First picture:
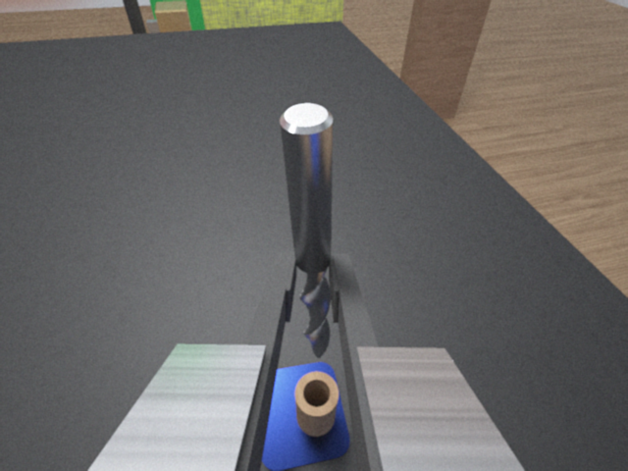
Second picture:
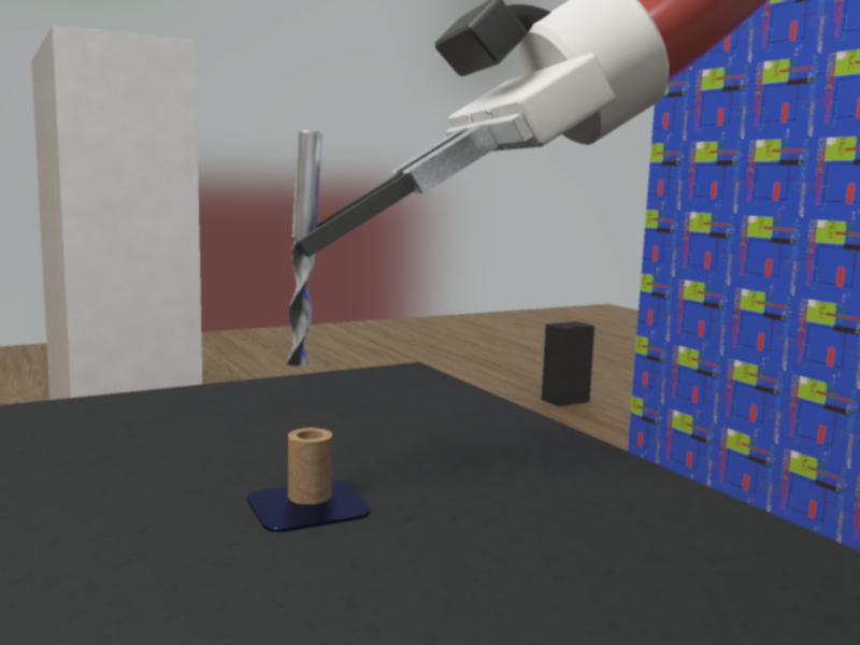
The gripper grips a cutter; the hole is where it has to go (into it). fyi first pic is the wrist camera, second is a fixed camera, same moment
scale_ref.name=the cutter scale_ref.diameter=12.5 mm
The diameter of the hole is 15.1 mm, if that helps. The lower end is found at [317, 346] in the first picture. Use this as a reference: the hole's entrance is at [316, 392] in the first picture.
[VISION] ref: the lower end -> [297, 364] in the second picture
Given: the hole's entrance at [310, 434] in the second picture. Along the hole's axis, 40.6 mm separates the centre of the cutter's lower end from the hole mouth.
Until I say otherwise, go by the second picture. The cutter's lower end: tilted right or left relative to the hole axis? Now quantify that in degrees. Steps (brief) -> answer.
Lower end at [297, 364]
50 mm back along its center line: [302, 273]
If it were straight, that would be at [297, 273]
The difference has a component of 4.9 px right
At about 1.9 px/mm, that's 4.9 / 1.9 = 2.6 mm
Its tail end leans asin(2.6 / 50) = 3° that way, so its lower end points left
Final answer: 3° left

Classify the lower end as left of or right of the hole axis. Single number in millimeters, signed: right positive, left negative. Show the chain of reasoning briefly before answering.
Lower end at [297, 364], hole at [310, 434]
Gap along the axis ≈ 40.6 mm
Pushed straight in, it lands at [297, 435]
Its miss has a component of 12.7 px left
Scale that way ≈ 1.82 px/mm
Offset = 12.7 / 1.82 = 7.0 mm
Final answer: -7.0

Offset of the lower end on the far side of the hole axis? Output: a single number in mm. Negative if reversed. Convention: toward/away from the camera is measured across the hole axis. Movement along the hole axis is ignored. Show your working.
The second picture: lower end at [297, 364], hole at [310, 434]
The first picture: lower end at [317, 346], hole at [316, 392]
Let g be the gap along the axis, d the offset away from the second picture's camera, and s the offset to the right in the second picture
s ≈ -7.0 mm
In the second picture it looks 38.1 mm out along the axis: 0.95 g + 0.32 d = 38.1
In the first picture it looks -0.8 mm across the axis (right is positive): 1.0 d - 0.05 s = -0.8
Solving: g = 40.5 mm, d = -1.2 mm
Final answer: -1.2

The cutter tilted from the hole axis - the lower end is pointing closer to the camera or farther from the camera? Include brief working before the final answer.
If it were straight, the cutter would be seen about 77° from end-on
It's seen about 74° from end-on
Its tail end leans 77 - 74 = 3° closer to the camera, so its lower end points farther from the camera
Final answer: Farther

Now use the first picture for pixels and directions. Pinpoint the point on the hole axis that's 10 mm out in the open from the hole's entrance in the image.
[317, 385]

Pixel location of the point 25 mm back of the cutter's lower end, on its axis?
[316, 321]

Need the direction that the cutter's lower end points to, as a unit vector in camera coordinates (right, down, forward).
[0.02, 0.66, 0.75]

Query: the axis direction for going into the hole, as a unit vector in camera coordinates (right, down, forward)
[-0.02, 0.70, 0.72]

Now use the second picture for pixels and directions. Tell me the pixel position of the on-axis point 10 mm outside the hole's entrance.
[310, 417]

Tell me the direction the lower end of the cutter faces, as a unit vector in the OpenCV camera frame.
[-0.08, 0.98, 0.20]

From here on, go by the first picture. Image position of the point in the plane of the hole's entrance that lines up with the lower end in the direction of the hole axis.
[315, 380]

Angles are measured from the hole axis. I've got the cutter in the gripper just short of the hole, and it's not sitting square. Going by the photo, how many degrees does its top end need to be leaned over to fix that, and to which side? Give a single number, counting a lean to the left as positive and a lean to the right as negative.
-2°

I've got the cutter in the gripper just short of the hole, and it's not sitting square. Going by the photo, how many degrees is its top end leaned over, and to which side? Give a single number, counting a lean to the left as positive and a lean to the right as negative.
2°

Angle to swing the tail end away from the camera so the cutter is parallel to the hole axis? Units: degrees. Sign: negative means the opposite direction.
+3

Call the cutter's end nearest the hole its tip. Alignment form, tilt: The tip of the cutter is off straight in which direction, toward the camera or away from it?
The tip is off straight by 3° away from the camera.
